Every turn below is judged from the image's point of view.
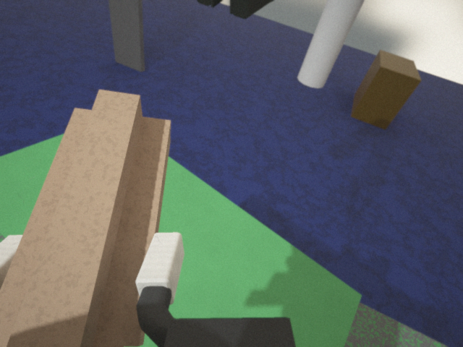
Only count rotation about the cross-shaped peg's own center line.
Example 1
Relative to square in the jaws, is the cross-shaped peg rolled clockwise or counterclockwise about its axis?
clockwise
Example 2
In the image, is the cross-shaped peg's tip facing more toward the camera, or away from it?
away
